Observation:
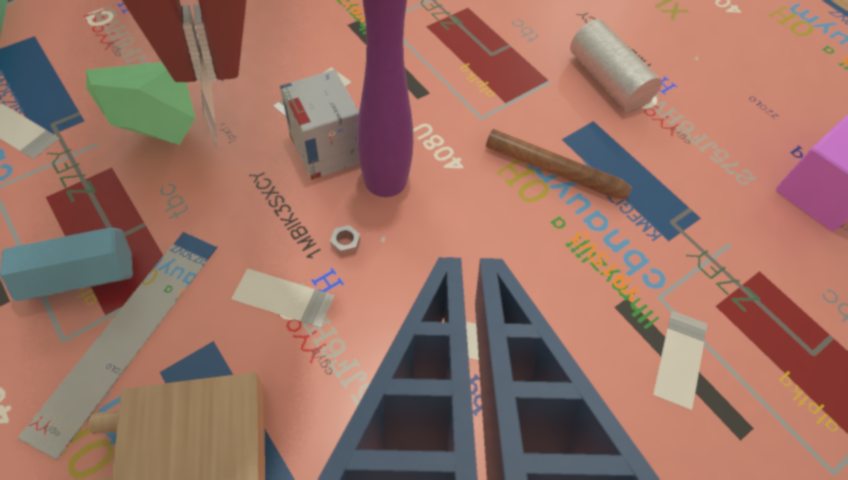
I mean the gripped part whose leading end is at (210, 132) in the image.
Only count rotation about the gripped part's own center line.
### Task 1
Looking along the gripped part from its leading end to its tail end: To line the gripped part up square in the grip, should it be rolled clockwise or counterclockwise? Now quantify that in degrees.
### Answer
clockwise, 4°
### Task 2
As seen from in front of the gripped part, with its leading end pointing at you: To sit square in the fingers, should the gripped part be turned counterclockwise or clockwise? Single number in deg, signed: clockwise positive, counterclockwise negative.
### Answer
+4
